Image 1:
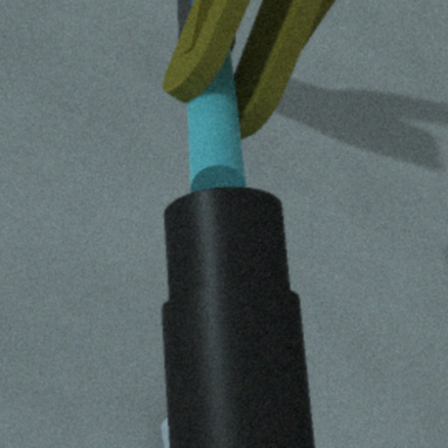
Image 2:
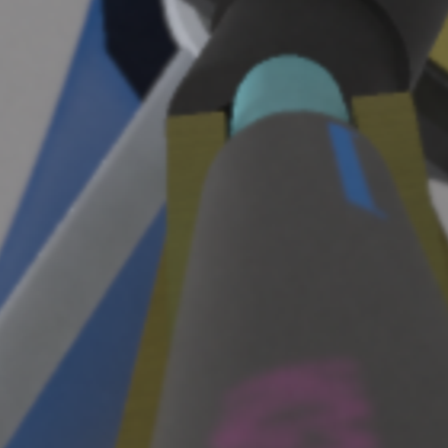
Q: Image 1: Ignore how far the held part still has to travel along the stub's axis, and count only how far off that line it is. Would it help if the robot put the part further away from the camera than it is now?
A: Yes

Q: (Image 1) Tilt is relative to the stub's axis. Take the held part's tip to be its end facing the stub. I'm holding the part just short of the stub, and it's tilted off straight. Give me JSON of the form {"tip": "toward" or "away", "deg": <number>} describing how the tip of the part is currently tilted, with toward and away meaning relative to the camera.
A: {"tip": "toward", "deg": 34}

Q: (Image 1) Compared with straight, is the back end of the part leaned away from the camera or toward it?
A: Away from the camera
